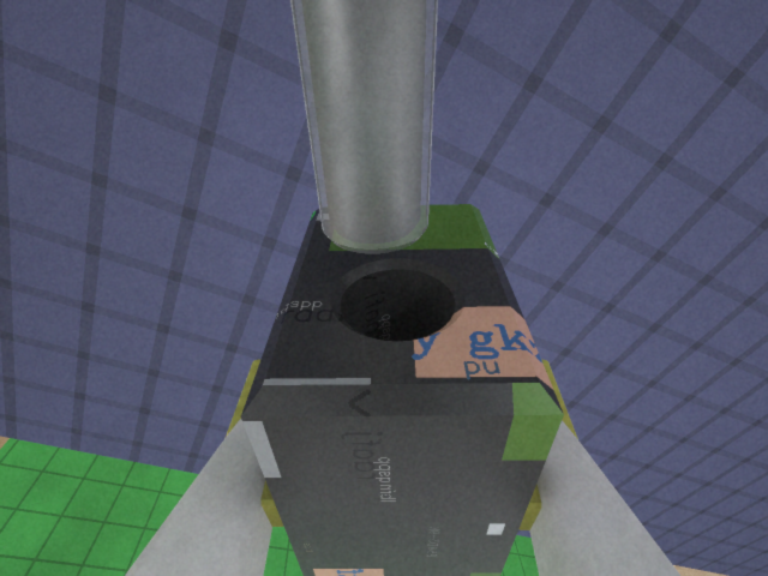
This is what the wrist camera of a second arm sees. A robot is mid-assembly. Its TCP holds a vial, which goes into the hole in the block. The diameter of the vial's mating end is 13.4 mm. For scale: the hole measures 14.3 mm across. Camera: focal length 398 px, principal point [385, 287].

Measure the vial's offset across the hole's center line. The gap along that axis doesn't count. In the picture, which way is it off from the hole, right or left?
left
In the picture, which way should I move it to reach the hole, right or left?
right
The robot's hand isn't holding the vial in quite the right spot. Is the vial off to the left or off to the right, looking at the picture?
It's off to the left.
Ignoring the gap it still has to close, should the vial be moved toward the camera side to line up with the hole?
Yes
